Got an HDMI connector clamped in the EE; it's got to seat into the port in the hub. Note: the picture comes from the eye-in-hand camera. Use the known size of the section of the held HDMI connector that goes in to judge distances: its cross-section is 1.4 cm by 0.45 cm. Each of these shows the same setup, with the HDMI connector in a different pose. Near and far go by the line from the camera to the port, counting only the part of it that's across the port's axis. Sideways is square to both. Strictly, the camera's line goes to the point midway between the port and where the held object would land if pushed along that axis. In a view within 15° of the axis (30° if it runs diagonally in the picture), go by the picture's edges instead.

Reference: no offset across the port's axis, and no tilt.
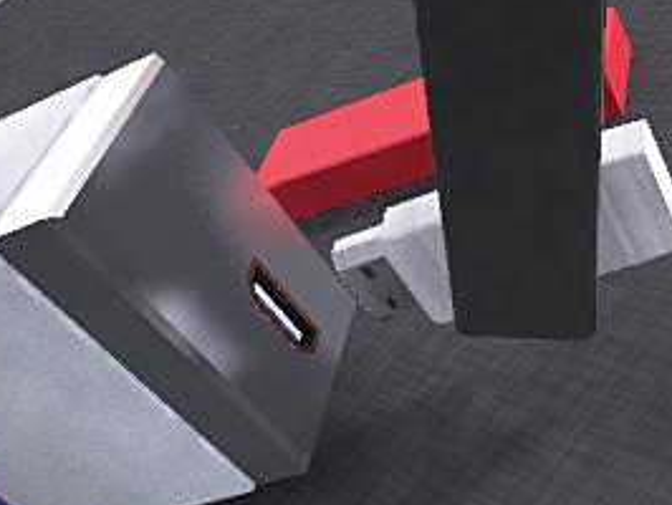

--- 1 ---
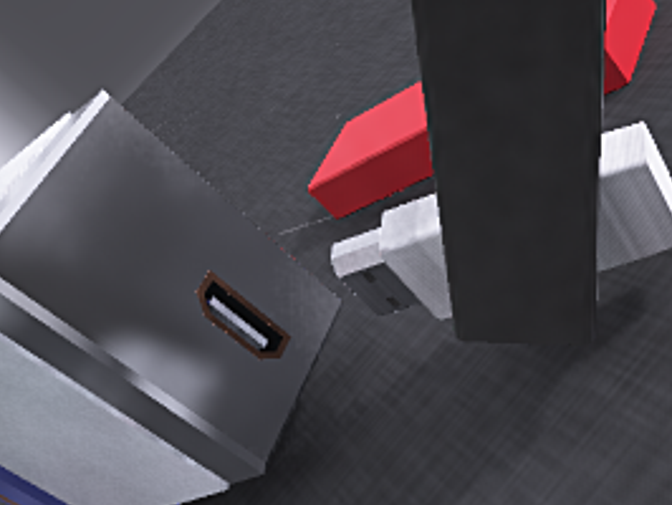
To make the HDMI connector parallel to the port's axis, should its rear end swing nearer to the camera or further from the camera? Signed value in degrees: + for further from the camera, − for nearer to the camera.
-15

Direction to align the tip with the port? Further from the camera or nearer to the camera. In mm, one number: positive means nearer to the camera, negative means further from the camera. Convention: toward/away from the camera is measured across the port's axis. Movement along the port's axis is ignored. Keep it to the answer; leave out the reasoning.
1.8

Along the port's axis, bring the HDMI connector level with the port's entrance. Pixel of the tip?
(257, 331)

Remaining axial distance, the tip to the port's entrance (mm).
24.8 mm
